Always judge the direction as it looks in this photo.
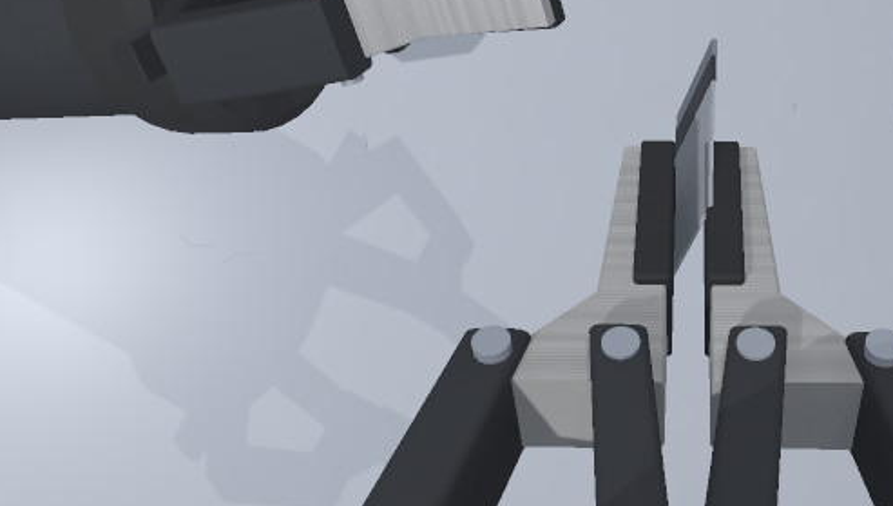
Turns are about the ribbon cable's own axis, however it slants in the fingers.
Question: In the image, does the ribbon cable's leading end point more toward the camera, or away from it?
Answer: Away

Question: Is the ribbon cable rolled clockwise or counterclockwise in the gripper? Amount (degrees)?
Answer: Clockwise, 19°

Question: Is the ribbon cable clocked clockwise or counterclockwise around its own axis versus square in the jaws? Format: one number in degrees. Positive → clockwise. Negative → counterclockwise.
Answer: 19
